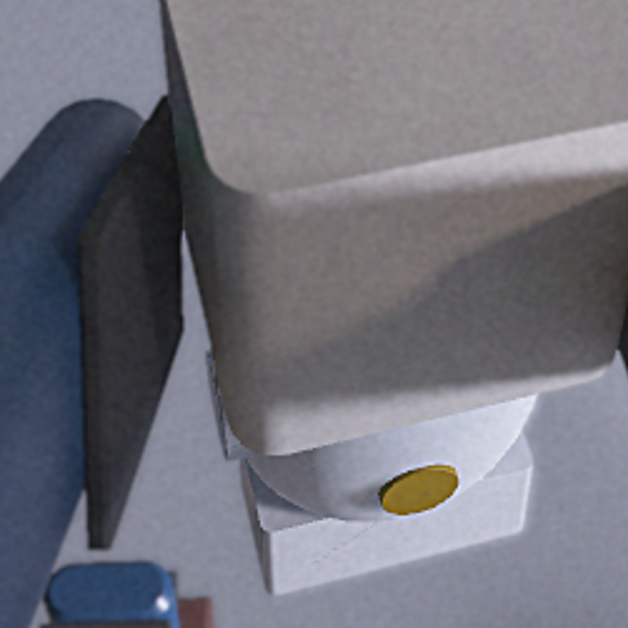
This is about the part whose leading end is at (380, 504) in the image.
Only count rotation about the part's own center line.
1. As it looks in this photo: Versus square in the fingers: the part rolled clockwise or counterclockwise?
counterclockwise
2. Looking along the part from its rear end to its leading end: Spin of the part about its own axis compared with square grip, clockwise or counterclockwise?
counterclockwise
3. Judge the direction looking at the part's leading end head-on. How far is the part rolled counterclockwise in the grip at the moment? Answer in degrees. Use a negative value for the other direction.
-15.9
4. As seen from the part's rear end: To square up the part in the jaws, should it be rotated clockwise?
yes
